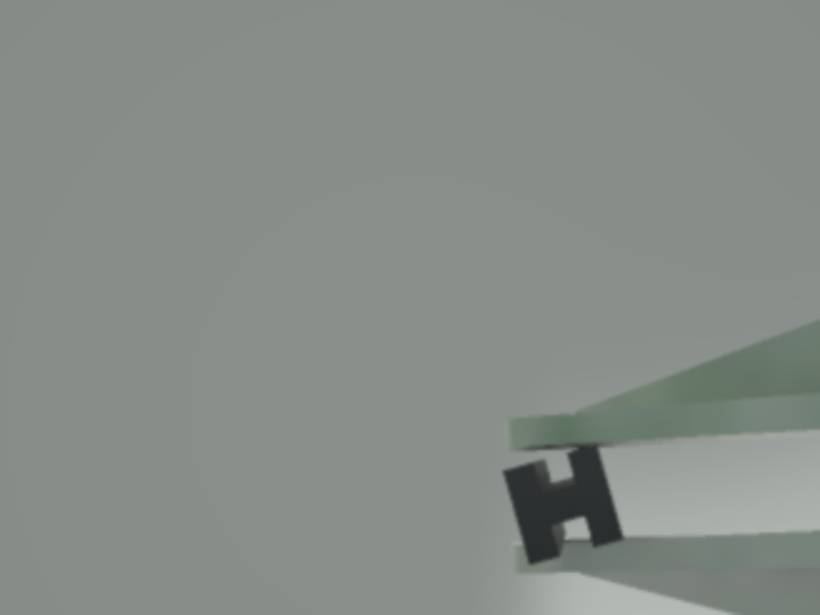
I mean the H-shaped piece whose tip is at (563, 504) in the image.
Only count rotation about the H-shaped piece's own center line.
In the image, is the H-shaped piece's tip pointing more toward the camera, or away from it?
toward
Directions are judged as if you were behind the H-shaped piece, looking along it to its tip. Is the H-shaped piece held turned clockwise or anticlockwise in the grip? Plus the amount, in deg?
13 degrees clockwise
